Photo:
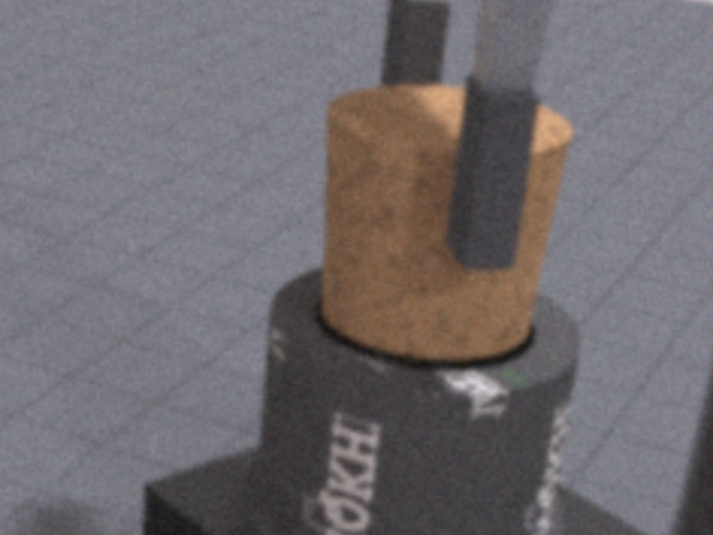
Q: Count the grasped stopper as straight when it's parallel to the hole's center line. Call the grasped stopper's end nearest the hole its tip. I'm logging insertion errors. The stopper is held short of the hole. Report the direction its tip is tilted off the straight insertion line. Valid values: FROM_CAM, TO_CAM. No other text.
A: TO_CAM
